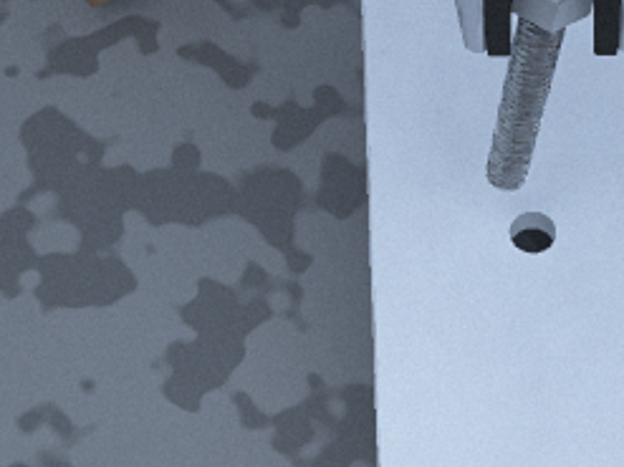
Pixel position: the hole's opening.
(532, 232)
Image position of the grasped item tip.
(505, 174)
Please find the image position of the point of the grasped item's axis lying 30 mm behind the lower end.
(543, 14)
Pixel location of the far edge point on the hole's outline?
(533, 211)
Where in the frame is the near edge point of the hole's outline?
(532, 253)
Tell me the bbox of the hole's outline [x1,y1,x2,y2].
[509, 211, 556, 253]
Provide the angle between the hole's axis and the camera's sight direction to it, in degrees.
30 deg
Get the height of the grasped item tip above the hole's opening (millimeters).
11.1 mm
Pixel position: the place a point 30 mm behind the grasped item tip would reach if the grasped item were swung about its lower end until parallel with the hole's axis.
(506, 9)
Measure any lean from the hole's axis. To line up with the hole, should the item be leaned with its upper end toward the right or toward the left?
Its upper end should be leaned toward the left.
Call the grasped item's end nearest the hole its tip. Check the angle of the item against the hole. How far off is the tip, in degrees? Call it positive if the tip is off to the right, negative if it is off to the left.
-7°
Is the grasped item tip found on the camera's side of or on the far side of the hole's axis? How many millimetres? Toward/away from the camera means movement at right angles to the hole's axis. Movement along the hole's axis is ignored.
far side, 1.2 mm
